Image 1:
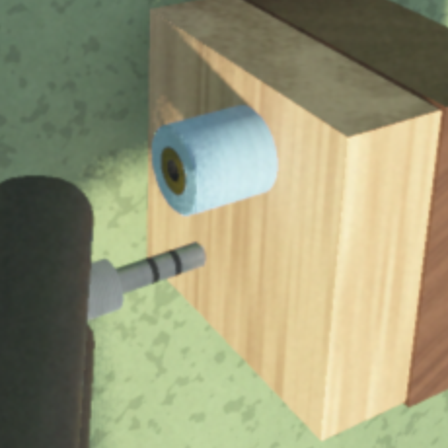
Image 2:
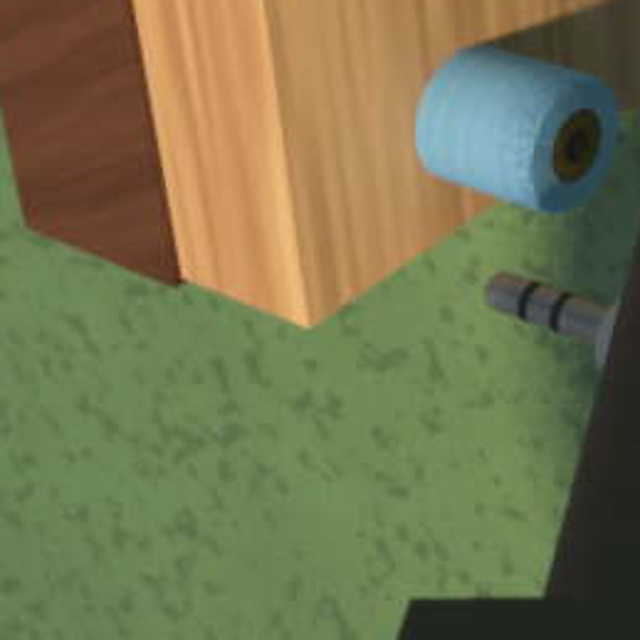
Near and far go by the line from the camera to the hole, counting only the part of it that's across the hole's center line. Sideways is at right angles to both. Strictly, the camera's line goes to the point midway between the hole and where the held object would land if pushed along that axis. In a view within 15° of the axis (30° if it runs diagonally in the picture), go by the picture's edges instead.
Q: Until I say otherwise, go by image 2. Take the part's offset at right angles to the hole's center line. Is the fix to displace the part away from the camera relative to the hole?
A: Yes

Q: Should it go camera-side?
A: No.

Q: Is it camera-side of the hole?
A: Yes.

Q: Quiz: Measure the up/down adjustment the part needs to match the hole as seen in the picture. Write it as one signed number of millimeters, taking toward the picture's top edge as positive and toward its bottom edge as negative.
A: +14.9 mm
